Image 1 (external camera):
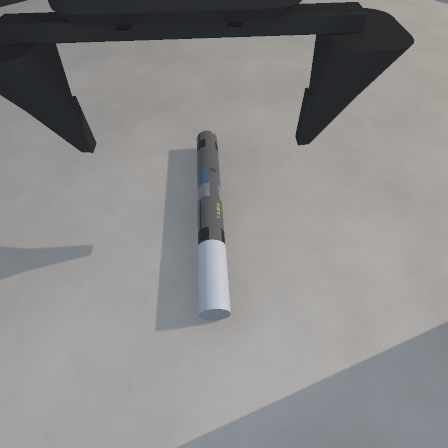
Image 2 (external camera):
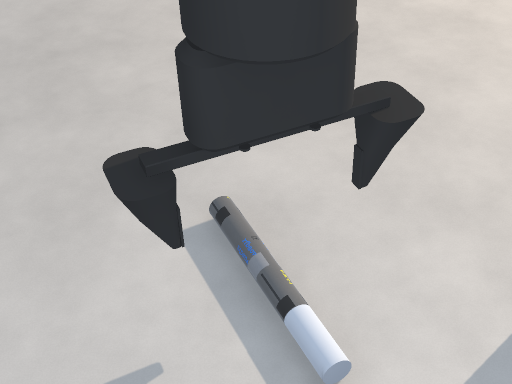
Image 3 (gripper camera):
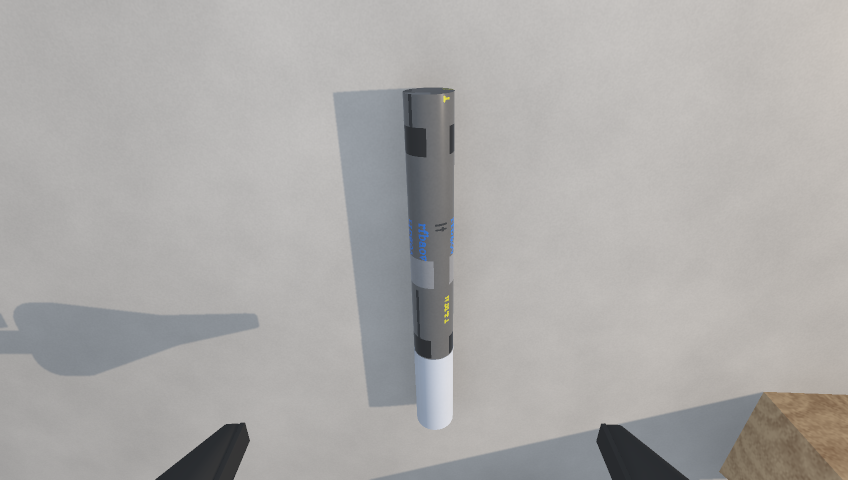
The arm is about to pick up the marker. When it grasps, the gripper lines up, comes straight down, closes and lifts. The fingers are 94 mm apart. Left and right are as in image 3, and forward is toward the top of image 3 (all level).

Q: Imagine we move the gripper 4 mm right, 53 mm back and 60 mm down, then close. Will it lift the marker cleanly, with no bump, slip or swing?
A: Yes.

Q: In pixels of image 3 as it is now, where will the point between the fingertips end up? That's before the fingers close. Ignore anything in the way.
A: (431, 397)

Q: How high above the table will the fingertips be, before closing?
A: 5 mm
